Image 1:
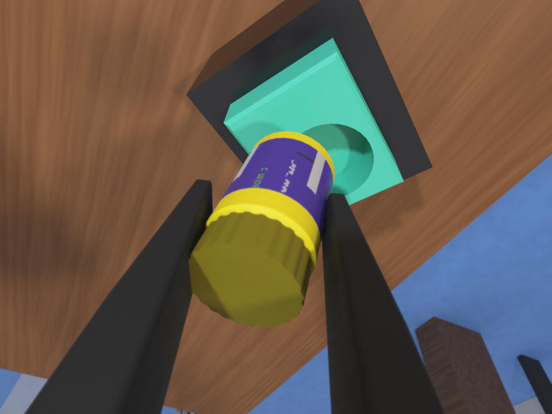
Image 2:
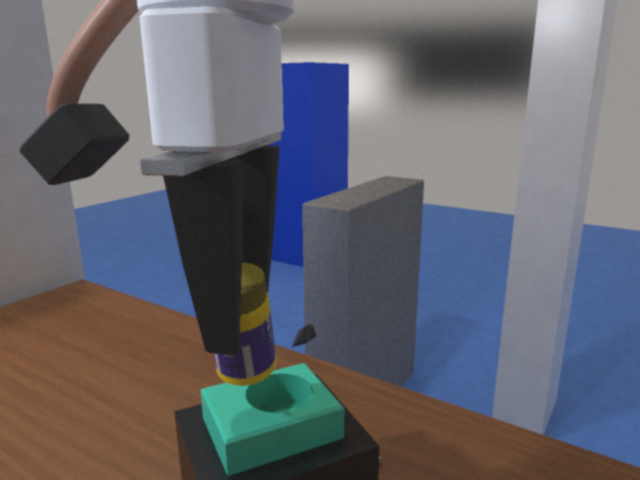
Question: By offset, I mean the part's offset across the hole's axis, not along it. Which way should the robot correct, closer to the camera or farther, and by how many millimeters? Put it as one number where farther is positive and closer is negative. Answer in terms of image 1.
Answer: +16 mm

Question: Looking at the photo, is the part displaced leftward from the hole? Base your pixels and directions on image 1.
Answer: Yes

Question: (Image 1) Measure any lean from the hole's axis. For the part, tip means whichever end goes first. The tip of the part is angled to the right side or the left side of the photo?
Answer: It is angled to the right side.

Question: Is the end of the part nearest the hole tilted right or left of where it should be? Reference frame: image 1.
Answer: right

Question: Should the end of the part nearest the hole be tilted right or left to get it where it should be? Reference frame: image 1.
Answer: left

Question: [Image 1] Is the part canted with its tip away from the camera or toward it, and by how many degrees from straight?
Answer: Tip away from the camera, 2.4°

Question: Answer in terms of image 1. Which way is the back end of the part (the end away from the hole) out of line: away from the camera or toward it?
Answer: Toward it

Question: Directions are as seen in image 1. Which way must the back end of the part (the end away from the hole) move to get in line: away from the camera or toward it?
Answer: Away from the camera
